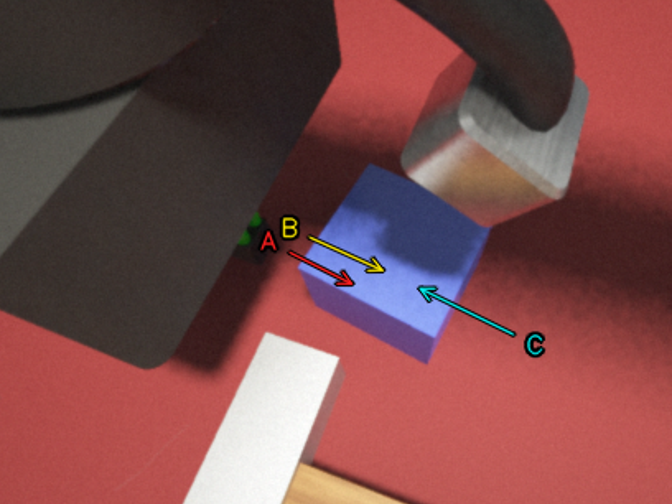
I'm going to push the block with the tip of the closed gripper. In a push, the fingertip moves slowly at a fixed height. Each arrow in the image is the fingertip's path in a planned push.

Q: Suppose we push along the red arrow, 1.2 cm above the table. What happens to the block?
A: It slides, and turns counterclockwise by about 20° (seen from above).
